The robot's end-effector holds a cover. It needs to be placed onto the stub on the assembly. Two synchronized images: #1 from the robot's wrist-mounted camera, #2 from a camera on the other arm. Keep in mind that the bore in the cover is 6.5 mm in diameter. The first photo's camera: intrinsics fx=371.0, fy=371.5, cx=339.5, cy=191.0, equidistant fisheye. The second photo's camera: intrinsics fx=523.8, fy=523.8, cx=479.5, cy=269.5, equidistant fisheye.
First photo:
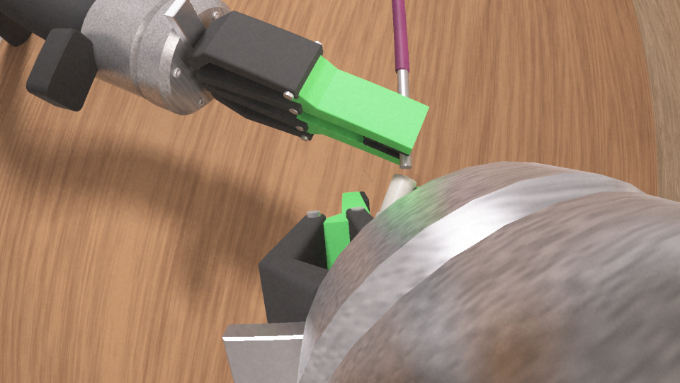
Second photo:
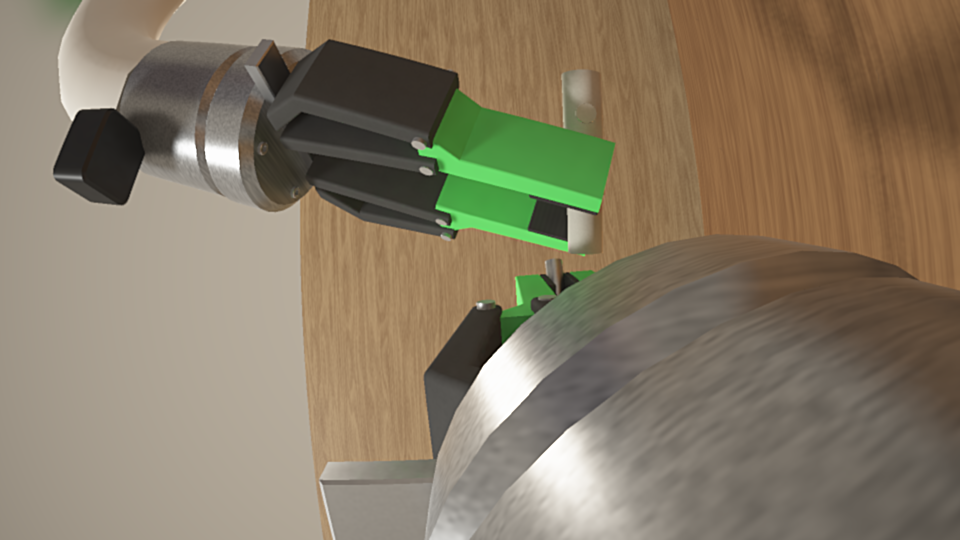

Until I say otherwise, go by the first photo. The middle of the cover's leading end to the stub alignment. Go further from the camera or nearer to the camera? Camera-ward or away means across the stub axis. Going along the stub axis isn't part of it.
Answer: Nearer
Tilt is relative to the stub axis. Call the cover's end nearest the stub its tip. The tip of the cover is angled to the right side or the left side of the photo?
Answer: It is angled to the right side.
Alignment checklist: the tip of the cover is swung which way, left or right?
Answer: right
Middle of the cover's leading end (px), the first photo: (405, 178)
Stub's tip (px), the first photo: (405, 167)
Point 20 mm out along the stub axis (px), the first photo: (406, 209)
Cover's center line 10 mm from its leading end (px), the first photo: (398, 197)
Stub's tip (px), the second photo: (553, 260)
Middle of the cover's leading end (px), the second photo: (585, 253)
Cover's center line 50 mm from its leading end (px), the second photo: (582, 113)
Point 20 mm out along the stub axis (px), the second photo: (547, 207)
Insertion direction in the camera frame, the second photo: [0.07, 0.96, -0.25]
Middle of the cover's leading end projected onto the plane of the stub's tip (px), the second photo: (586, 259)
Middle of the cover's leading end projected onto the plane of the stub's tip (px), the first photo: (405, 174)
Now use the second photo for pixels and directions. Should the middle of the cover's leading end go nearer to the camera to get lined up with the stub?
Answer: Yes
